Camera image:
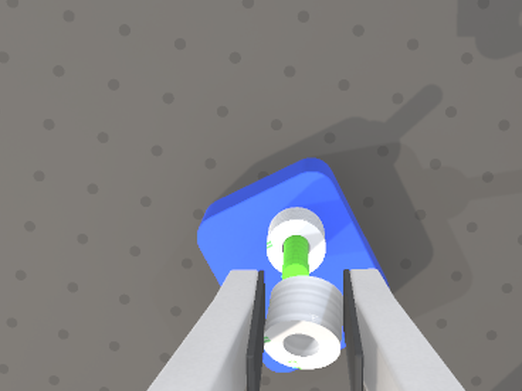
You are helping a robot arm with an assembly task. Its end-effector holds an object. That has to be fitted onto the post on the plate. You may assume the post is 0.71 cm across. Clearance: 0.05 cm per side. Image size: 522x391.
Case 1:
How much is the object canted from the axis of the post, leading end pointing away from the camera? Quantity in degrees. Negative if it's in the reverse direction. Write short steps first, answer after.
If it were straight, the object would be seen about 24° from end-on
It's seen about 51° from end-on
Its tail end leans 51 - 24 = 27° away from the camera, so its leading end points toward the camera
Answer: -27
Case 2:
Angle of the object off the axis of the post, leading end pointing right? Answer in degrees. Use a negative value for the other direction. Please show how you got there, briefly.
Leading end at (307, 299)
10 mm back along its center line: (302, 335)
If it were straight, that would be at (308, 318)
The difference has a component of 5.3 px left
At about 4.58 px/mm, that's 5.3 / 4.58 = 1.2 mm
Its tail end leans asin(1.2 / 10) = 7° that way, so its leading end points right
Answer: 7
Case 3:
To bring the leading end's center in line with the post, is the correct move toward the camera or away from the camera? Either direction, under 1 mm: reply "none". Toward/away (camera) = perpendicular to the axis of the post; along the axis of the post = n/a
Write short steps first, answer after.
Leading end at (307, 299), post at (295, 277)
Gap along the axis ≈ 23.3 mm
Pushed straight on, it lands at (306, 262)
Its miss has a component of 14.2 px toward the camera
Scale that way ≈ 3.62 px/mm
Offset = 14.2 / 3.62 = 3.9 mm
Answer: away
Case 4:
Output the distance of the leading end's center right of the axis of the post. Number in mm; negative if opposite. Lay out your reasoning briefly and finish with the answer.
Leading end at (307, 299), post at (295, 277)
Gap along the axis ≈ 23.3 mm
Pushed straight on, it lands at (306, 262)
Its miss has a component of 11.4 px right
Scale that way ≈ 3.84 px/mm
Offset = 11.4 / 3.84 = 3.0 mm
Answer: 3.0
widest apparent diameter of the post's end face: 27 px
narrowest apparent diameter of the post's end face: 25 px
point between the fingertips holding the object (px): (304, 299)
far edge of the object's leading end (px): (309, 323)
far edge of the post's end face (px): (295, 289)
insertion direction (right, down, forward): [0.00, -0.21, 0.98]
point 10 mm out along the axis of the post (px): (295, 292)
